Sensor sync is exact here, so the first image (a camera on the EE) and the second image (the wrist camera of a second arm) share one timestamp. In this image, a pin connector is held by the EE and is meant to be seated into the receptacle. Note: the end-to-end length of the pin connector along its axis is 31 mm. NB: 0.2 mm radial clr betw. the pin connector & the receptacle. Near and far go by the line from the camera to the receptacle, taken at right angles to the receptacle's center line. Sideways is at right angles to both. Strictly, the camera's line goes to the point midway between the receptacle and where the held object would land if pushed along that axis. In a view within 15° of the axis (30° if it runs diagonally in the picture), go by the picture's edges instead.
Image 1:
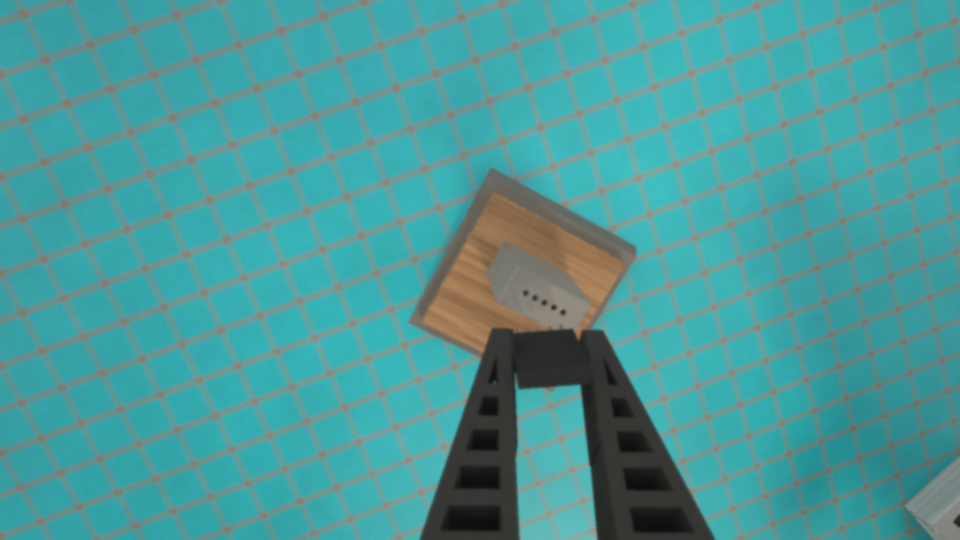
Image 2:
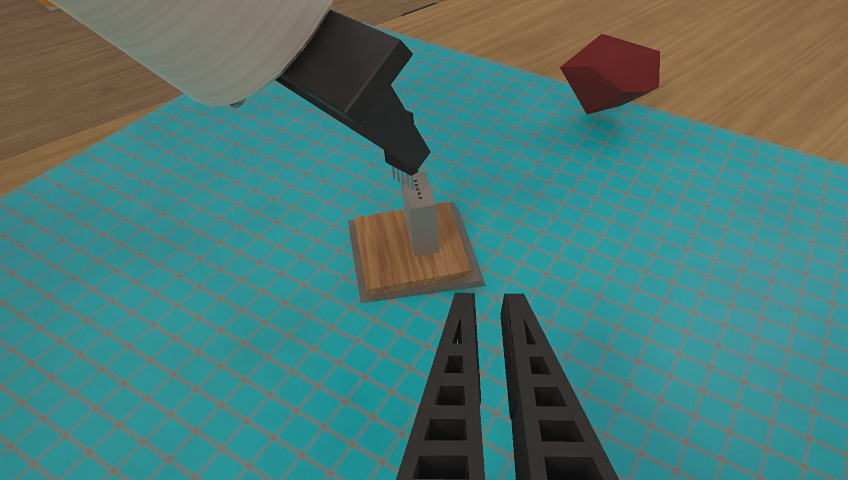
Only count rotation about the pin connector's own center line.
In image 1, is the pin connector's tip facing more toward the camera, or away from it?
Away

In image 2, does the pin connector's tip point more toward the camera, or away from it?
Away

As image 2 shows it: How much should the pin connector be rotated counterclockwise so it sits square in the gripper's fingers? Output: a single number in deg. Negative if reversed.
-5
